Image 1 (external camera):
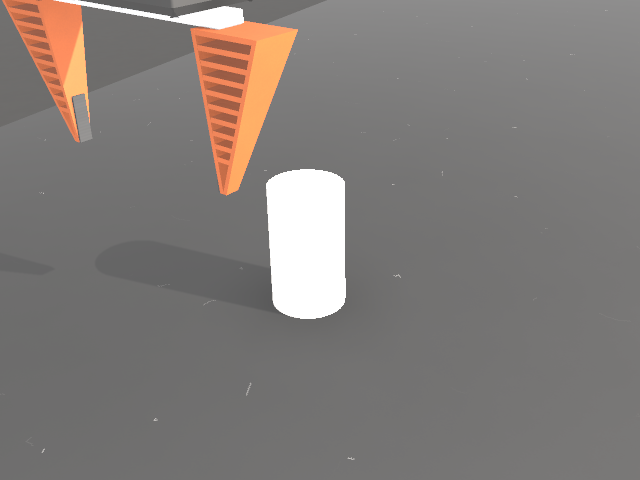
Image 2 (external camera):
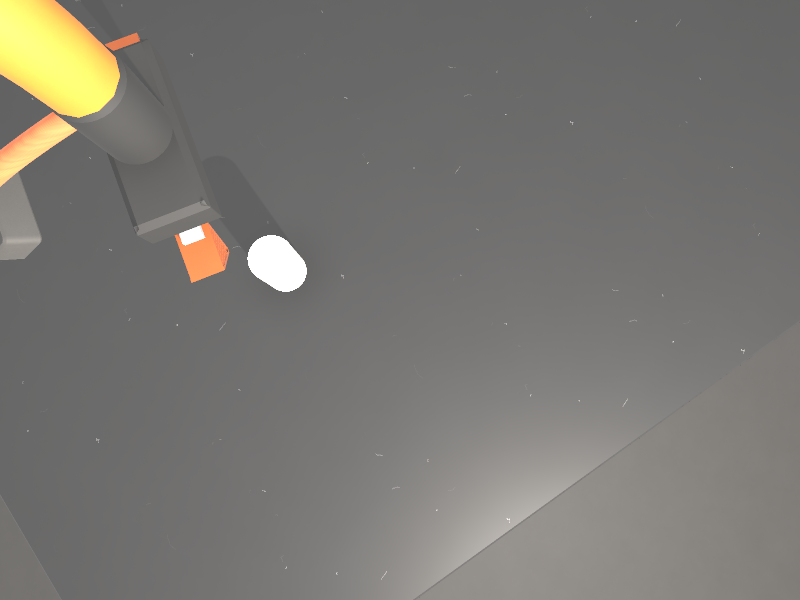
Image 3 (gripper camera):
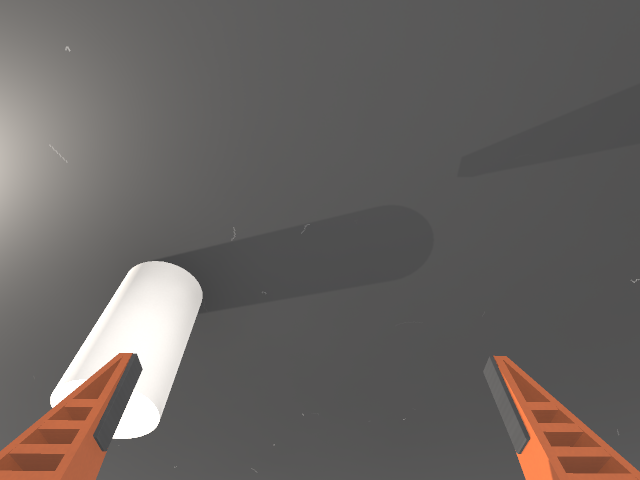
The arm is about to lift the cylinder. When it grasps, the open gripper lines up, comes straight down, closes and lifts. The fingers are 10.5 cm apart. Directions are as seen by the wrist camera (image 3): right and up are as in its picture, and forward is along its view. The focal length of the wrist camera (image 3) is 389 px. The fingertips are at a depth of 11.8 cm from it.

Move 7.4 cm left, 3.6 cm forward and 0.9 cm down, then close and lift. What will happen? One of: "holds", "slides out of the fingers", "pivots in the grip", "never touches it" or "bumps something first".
holds

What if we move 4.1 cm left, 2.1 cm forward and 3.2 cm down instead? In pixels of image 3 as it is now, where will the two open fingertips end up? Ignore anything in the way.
[54, 432] and [347, 434]

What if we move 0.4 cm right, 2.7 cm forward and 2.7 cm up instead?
[185, 264] and [465, 268]

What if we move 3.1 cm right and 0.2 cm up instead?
[243, 353] and [588, 356]

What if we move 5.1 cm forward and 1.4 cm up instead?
[194, 292] and [436, 294]

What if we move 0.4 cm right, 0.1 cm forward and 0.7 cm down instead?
[156, 381] and [498, 383]

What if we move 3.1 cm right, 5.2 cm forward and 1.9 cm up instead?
[267, 281] and [506, 283]
